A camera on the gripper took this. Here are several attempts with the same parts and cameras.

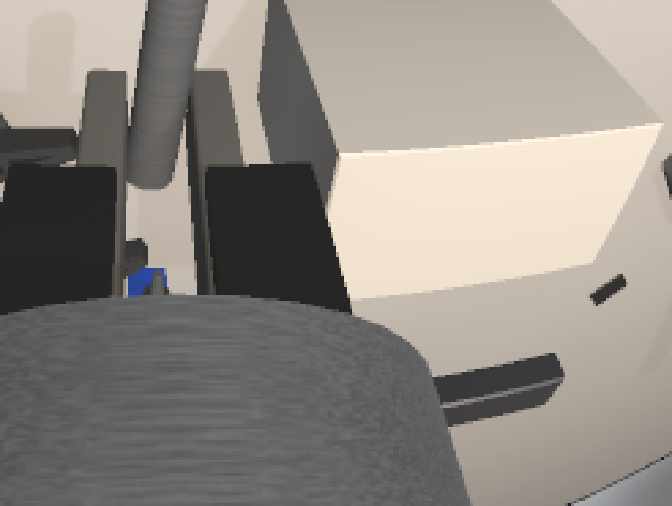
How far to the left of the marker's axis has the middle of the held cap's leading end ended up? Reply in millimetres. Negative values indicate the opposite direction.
4.1

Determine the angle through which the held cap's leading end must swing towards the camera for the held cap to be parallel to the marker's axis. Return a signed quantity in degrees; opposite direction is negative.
0

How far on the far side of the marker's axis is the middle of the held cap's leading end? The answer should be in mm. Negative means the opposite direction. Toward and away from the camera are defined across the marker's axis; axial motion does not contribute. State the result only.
0.1
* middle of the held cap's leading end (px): (147, 174)

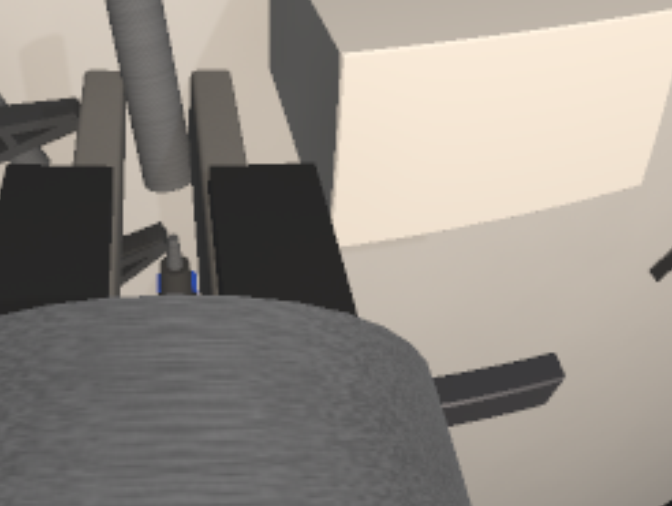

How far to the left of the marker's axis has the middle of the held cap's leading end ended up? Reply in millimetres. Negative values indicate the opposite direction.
0.0

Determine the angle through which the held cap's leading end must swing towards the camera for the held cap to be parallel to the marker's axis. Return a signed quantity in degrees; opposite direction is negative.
-12

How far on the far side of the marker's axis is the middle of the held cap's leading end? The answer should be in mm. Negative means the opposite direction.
-4.9
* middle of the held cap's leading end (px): (170, 180)

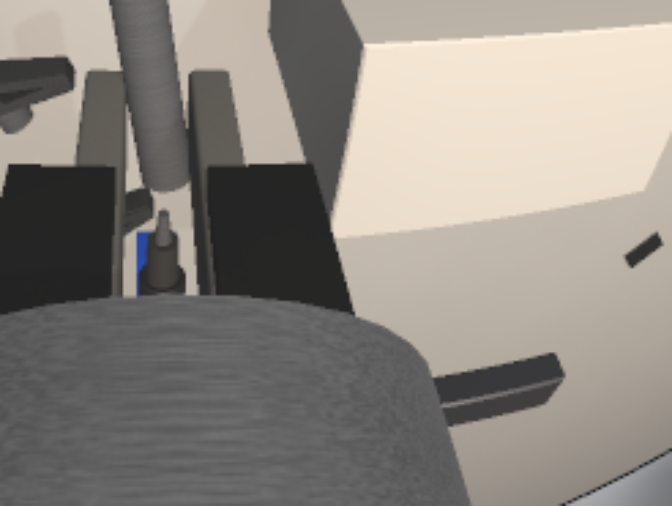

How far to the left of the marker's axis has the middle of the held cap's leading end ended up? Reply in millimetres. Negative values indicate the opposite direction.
-0.7

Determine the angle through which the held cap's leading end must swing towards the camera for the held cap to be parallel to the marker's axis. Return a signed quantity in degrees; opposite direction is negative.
-8

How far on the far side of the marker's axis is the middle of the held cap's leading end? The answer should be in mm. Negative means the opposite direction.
2.1
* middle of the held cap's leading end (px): (167, 177)

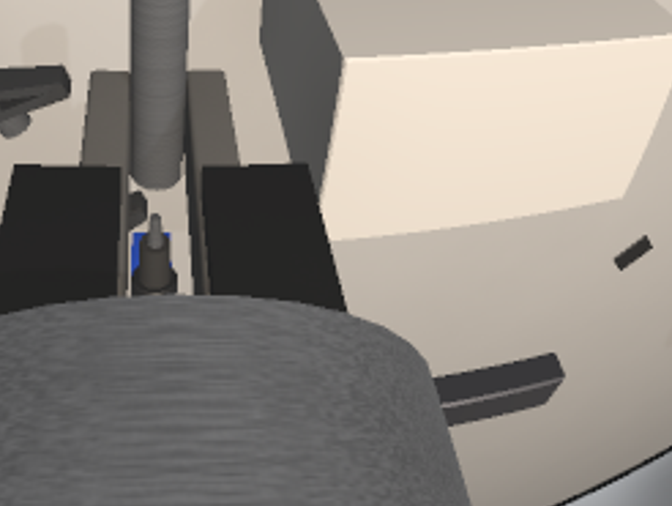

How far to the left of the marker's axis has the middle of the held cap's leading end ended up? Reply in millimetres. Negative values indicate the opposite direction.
0.0

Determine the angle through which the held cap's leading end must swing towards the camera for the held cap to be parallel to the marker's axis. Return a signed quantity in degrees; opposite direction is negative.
0

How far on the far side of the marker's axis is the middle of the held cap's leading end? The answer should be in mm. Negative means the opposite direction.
0.0
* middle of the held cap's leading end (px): (156, 174)

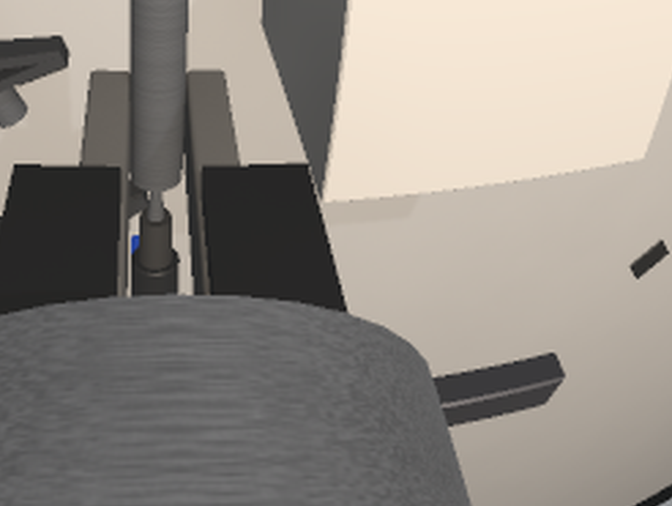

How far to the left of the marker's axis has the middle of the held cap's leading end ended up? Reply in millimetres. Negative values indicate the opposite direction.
0.0

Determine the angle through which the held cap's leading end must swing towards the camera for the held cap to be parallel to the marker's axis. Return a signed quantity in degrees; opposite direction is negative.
0

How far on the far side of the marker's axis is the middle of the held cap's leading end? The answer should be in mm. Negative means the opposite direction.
0.0
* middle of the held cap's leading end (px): (156, 176)

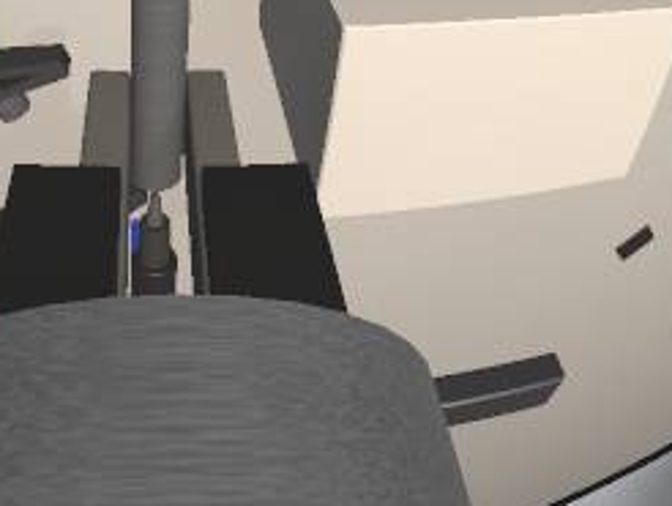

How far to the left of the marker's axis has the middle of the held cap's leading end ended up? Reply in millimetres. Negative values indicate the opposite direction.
-0.1

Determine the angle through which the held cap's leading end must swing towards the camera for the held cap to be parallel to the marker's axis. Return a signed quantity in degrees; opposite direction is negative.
-2

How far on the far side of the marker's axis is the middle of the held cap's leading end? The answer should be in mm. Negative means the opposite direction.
-3.4
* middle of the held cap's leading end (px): (155, 175)

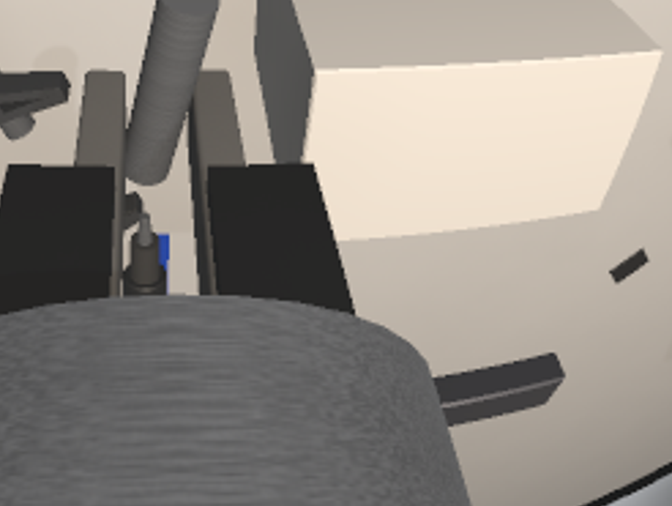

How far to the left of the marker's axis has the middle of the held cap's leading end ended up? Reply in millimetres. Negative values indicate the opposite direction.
0.1

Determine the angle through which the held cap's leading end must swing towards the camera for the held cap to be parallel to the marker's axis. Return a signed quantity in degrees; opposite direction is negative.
10

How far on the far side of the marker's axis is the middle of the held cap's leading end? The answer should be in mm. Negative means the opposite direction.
-4.8
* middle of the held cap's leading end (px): (144, 166)

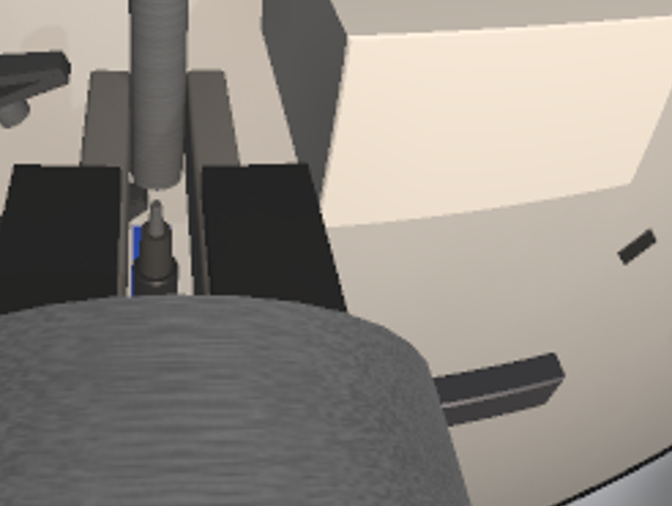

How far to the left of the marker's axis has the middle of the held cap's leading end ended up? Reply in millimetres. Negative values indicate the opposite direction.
0.0

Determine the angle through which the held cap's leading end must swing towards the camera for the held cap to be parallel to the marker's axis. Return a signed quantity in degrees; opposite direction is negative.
0

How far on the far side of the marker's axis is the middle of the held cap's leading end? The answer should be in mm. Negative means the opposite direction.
0.0
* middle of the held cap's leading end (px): (156, 174)
